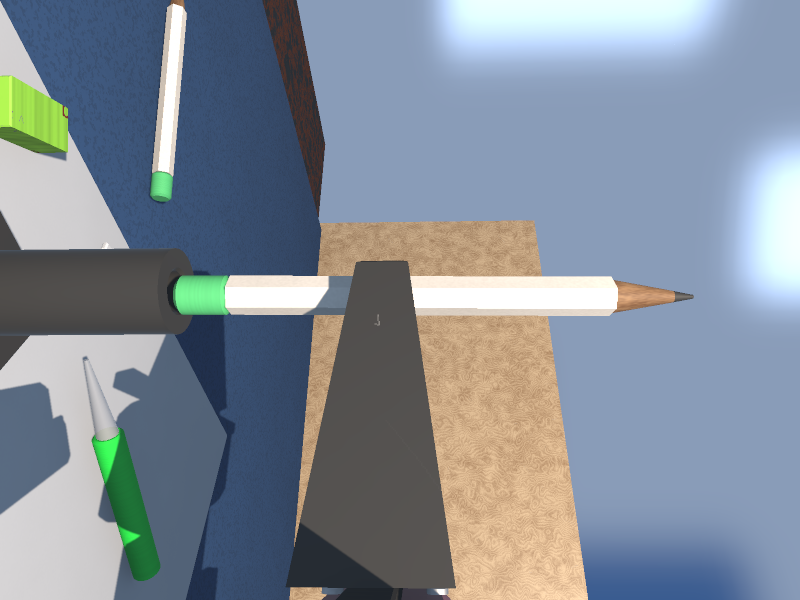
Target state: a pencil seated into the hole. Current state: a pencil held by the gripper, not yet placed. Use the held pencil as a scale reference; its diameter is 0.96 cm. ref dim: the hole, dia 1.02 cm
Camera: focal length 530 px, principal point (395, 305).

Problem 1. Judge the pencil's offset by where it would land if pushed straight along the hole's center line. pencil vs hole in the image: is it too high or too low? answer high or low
low
